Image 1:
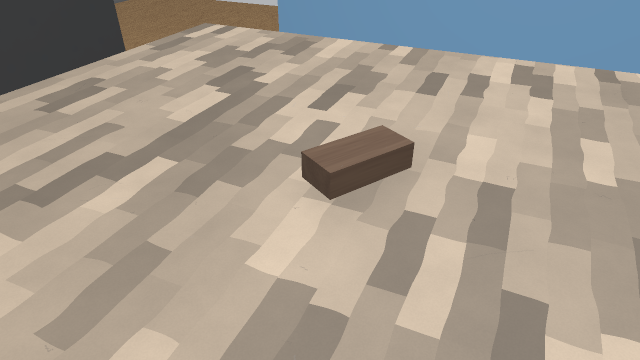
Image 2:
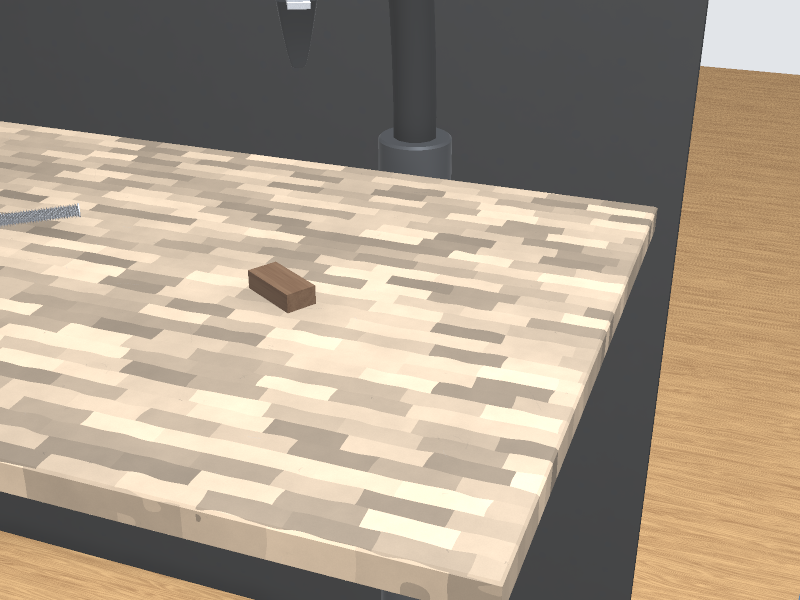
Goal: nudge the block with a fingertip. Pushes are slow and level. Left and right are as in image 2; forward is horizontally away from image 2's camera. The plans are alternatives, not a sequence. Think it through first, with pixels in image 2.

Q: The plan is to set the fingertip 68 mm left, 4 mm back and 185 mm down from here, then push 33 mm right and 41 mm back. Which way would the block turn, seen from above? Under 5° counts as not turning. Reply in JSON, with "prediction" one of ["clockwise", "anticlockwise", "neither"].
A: Center of mass: (281, 286)
Path: (234, 260) to (264, 279)
Looking along the push, its line passes 2 mm right of the center of mass.
That leaves almost no lever to turn it.
Answer: {"prediction": "neither"}

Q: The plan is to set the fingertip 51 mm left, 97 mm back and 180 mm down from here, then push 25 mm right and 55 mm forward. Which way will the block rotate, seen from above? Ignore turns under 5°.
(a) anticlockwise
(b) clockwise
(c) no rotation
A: Center of mass: (281, 286)
Path: (239, 300) to (274, 273)
Looking along the push, its line passes 16 mm left of the center of mass.
Pushing on the left turns it clockwise.
Answer: b
